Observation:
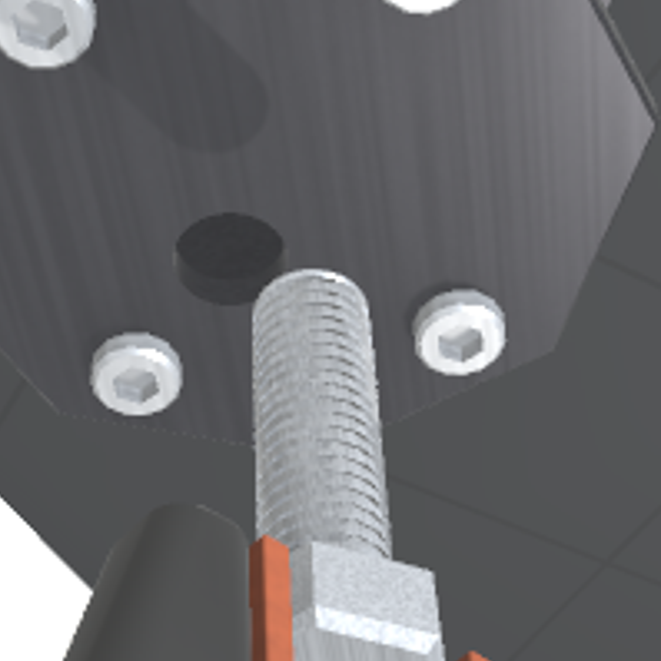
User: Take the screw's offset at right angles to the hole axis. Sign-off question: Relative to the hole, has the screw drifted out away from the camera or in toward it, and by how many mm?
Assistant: In toward the camera, 6 mm

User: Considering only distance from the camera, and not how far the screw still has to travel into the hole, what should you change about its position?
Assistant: Move it farther from the camera

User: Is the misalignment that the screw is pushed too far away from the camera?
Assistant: No

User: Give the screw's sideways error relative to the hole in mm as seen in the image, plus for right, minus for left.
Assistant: +5 mm

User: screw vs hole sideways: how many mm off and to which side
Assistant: 5 mm, right
